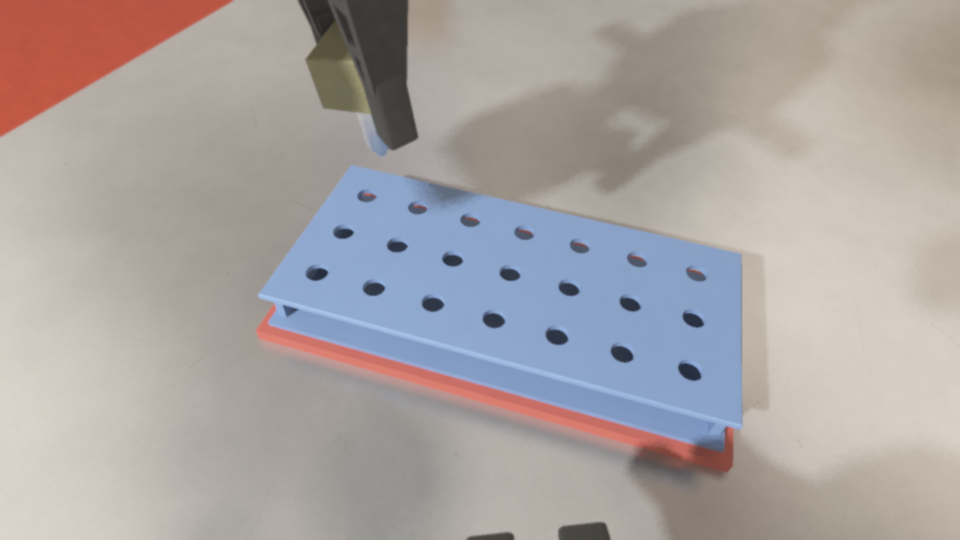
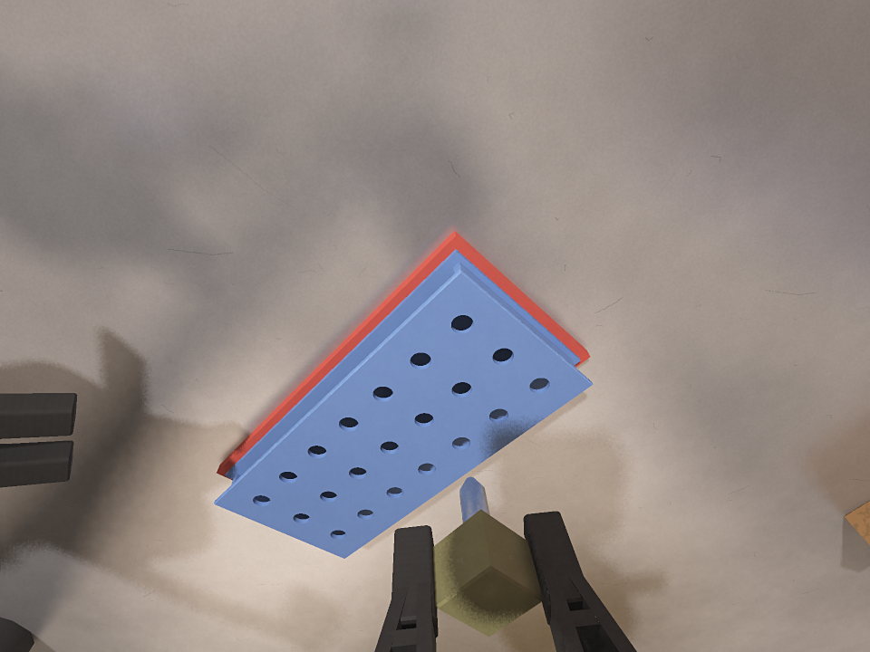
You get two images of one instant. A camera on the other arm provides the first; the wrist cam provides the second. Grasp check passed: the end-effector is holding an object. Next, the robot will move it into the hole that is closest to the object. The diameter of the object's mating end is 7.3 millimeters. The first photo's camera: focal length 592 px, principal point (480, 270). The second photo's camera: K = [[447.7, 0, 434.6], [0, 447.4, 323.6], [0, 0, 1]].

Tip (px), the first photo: (382, 153)
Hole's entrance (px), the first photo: (397, 244)
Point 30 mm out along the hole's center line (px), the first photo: (391, 177)
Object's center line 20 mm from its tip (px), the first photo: (365, 96)
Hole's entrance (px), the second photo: (461, 389)
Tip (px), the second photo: (470, 480)
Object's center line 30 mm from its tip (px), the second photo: (485, 578)
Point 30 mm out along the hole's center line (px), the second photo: (471, 454)
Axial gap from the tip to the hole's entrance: 42 mm
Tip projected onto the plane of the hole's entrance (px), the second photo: (457, 384)
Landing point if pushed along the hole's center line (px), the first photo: (392, 250)

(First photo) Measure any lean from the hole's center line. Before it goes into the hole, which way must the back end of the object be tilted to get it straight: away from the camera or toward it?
The back end must be tilted 3° away from the camera.

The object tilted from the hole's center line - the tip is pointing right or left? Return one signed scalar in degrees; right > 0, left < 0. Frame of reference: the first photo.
8

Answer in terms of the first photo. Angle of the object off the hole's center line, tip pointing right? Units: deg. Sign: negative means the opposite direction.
8

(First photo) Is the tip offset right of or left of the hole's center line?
Left

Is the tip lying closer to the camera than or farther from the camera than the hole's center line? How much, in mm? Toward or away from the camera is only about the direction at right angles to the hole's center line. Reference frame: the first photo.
Closer, 3 mm

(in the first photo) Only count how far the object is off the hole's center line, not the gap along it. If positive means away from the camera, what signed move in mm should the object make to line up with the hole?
+3 mm

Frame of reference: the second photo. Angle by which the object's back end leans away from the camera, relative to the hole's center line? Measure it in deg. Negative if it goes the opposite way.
-9
